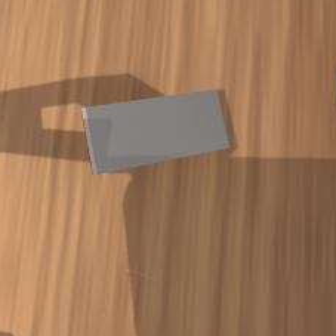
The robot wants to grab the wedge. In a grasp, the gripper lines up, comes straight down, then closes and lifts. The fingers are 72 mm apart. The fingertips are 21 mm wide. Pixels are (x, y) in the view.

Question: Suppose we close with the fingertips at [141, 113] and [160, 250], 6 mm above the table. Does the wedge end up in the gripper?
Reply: No
